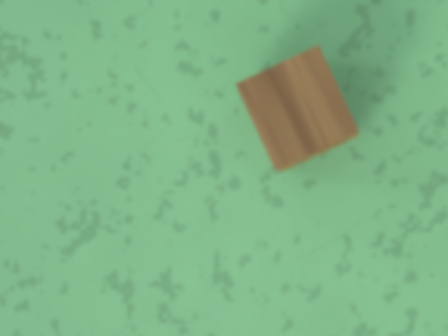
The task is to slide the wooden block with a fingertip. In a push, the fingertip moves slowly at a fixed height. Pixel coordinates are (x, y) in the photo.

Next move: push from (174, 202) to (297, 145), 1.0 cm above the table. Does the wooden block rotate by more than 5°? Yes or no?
Yes
